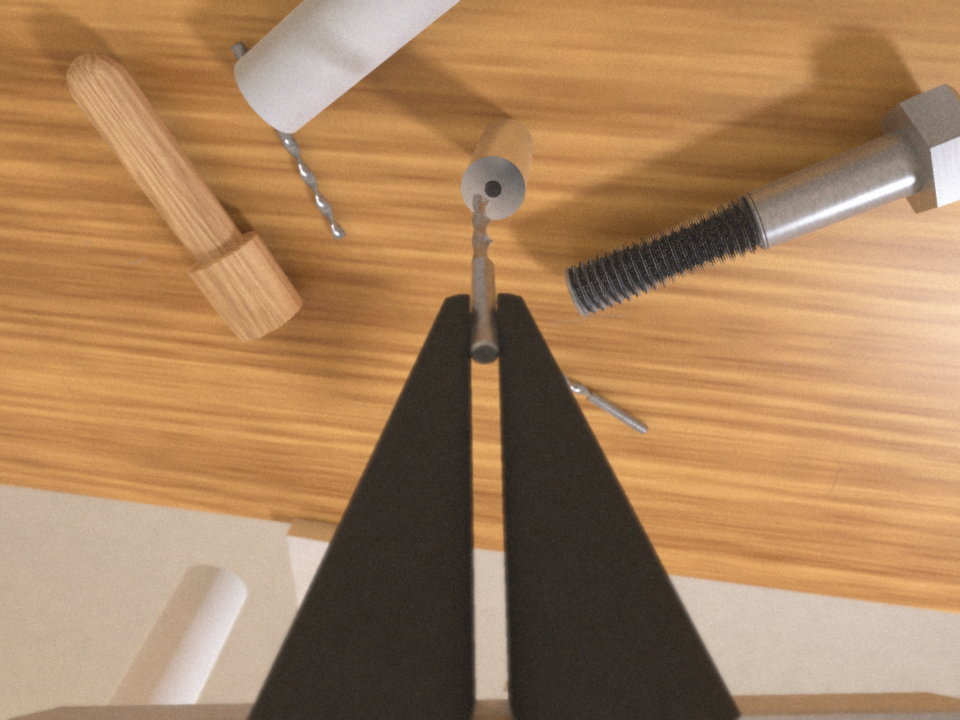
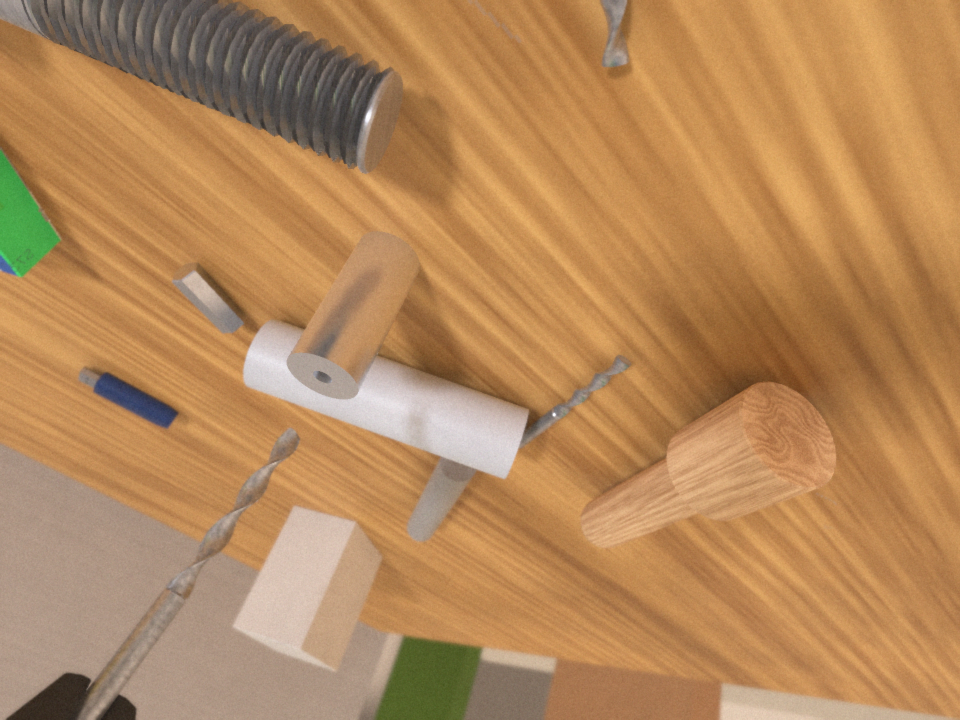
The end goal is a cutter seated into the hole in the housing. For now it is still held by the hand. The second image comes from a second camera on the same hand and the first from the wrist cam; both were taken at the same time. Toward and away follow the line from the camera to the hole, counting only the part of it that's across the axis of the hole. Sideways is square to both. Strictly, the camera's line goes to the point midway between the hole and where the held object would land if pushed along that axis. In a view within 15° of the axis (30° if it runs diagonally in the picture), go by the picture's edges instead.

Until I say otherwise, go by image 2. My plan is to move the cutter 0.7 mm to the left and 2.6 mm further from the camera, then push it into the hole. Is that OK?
Not yet. That move goes the wrong way. Swing the cutter's back end 7 degrees to the right and 2 degrees further from the camera, pivoting on its leading end. Move the cutter 0.7 mm to the left and 2.6 mm nearer to the camera. Then slide it straight in.
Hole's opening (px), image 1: (493, 189)
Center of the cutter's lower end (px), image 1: (481, 199)
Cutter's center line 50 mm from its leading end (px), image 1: (483, 293)
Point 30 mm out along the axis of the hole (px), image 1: (479, 231)
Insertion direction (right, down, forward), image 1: [0.13, -0.58, 0.81]
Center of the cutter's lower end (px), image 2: (294, 434)
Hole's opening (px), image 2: (322, 377)
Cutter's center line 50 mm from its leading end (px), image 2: (132, 652)
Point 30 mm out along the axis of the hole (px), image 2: (259, 490)
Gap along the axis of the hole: 14.7 mm
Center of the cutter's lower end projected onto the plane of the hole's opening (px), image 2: (322, 382)
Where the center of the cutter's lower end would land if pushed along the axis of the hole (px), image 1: (487, 181)
